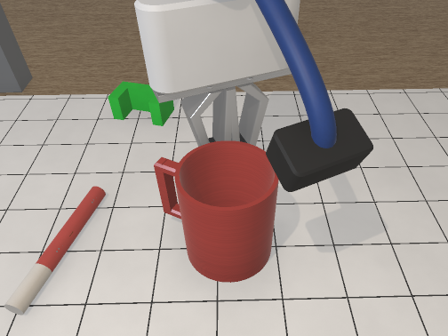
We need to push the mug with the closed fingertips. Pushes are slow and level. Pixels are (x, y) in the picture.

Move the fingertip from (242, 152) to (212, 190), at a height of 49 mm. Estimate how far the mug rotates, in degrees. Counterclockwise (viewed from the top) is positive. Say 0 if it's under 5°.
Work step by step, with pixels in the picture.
In the picture, it goes mostly down.
The center of mass is at (222, 215). Projected to the push's height, it's at (222, 209).
The push's line passes left of the center of mass.
Pushing down, left of the center of mass, turns it counterclockwise.
Answer: 28
